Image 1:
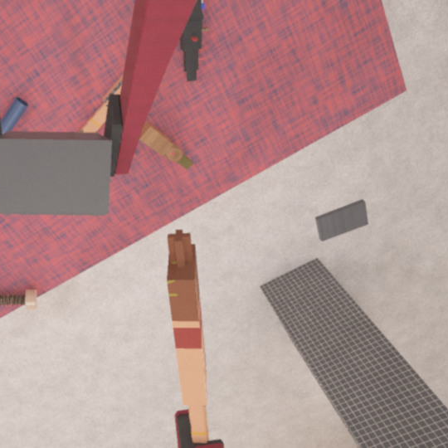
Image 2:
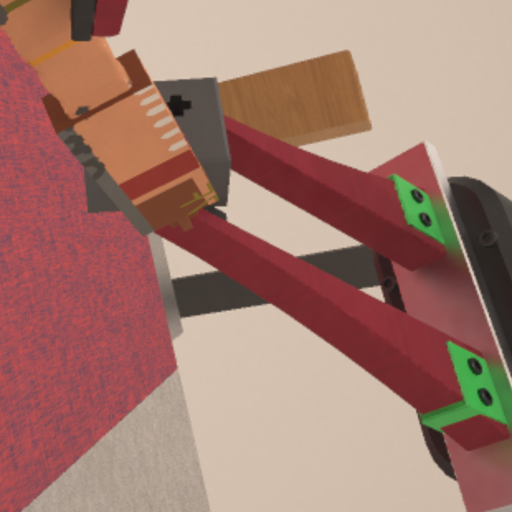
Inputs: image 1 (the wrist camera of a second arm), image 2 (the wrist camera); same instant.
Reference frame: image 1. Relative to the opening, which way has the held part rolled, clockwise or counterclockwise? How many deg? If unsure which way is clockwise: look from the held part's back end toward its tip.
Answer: counterclockwise, 17 degrees

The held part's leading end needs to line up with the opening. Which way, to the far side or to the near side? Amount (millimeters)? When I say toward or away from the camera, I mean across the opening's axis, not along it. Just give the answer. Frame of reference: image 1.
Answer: near side, 7 mm

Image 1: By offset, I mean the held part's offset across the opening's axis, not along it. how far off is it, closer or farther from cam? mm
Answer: farther, 7 mm

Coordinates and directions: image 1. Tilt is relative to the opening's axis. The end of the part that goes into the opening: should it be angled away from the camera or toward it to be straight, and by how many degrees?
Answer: Away from the camera, 18°

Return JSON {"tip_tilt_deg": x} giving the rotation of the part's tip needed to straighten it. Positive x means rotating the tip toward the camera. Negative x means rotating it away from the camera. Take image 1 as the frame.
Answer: {"tip_tilt_deg": -18}

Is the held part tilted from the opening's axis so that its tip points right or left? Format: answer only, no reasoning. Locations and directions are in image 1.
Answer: left

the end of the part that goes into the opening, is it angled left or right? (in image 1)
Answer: left

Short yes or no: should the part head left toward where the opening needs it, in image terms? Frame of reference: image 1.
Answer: Yes

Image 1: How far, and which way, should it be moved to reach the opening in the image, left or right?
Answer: 33 mm left
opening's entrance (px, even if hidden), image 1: (37, 206)
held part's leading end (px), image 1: (178, 235)
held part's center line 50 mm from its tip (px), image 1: (194, 377)
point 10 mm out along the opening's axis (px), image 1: (36, 248)
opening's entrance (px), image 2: (177, 105)
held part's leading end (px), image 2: (183, 217)
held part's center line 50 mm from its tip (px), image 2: (101, 100)
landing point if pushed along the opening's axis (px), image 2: (182, 239)
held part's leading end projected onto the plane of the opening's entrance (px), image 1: (181, 206)

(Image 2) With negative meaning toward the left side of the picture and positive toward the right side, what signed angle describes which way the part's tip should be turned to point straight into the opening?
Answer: -14°

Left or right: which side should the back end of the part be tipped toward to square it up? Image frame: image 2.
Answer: Right

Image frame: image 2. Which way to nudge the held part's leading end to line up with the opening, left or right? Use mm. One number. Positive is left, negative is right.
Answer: 2

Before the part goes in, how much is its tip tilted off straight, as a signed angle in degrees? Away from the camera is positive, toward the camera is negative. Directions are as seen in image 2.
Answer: +16°
